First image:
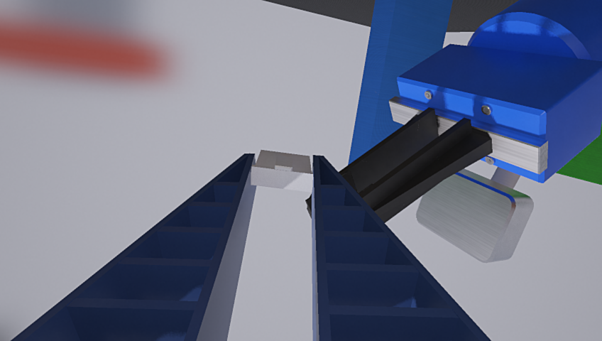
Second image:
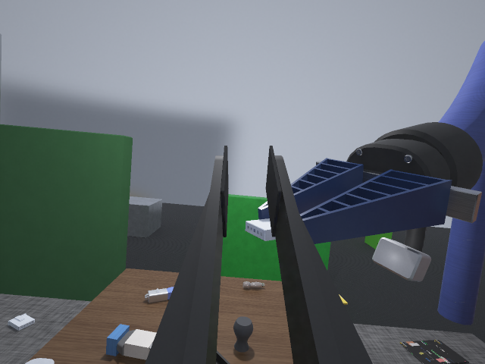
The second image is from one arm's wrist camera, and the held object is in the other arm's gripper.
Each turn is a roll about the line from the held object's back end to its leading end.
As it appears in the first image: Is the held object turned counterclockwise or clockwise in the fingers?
clockwise

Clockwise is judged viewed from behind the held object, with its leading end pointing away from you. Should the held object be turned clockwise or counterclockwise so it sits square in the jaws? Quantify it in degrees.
counterclockwise, 6.3°

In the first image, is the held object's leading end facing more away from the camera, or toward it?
away
